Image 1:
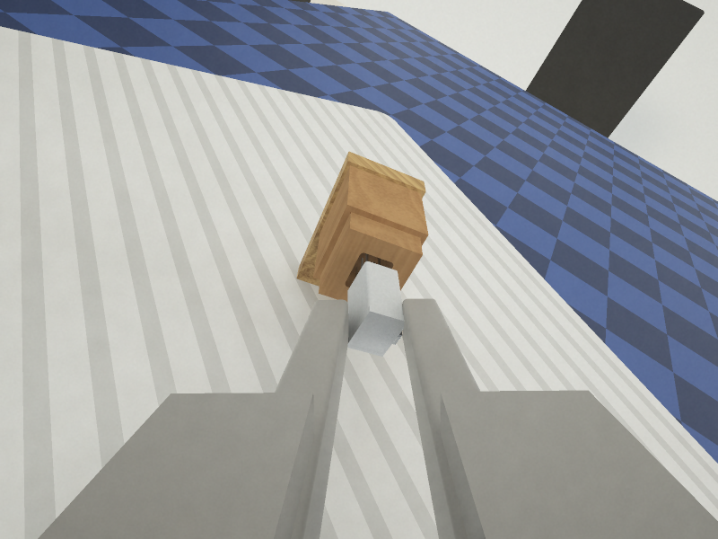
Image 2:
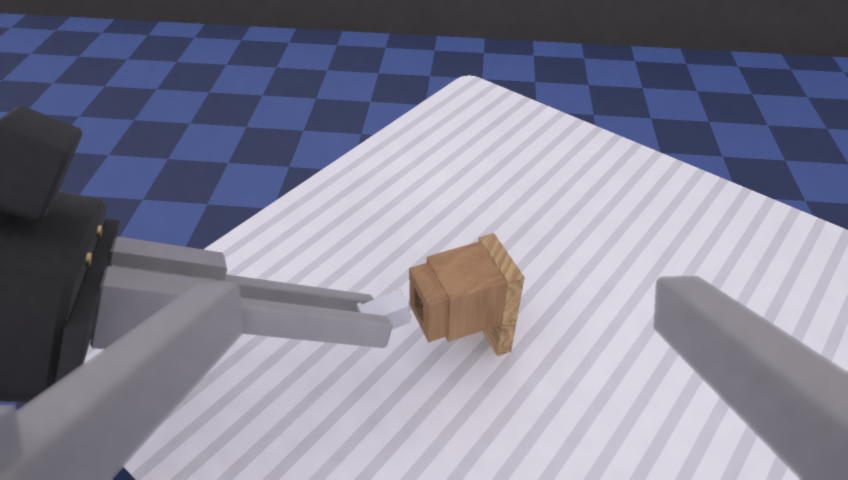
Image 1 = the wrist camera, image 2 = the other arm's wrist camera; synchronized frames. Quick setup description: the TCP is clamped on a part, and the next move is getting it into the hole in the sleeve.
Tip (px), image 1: (372, 281)
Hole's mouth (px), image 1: (368, 274)
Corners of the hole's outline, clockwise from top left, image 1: (361, 251), (394, 263), (375, 296), (343, 285)
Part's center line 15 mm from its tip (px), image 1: (375, 317)
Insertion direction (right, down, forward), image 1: [0.02, -0.61, 0.79]
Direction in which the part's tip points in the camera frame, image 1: [-0.03, -0.66, 0.75]
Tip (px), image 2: (405, 305)
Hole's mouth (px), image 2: (418, 305)
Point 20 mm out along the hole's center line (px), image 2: (378, 318)
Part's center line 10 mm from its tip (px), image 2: (385, 313)
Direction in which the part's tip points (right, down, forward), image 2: [0.89, -0.34, 0.28]
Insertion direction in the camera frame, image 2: [0.93, -0.26, 0.27]
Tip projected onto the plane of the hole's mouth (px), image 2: (418, 301)
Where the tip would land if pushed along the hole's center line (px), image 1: (372, 268)
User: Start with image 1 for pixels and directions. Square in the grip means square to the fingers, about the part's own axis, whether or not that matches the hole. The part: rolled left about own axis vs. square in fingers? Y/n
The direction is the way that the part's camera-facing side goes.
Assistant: No
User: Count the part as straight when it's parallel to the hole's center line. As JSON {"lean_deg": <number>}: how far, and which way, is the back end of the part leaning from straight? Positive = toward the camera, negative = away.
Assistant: {"lean_deg": -4}
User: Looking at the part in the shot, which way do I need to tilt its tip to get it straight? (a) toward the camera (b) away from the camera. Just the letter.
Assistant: b
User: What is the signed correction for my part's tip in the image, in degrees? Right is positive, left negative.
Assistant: 3°
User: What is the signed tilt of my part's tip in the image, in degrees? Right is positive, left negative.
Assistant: -3°
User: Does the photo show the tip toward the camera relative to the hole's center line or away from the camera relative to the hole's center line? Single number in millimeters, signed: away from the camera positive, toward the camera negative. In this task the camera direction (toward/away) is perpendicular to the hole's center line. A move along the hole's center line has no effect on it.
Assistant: -3
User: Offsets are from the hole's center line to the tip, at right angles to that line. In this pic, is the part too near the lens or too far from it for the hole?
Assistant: Too near
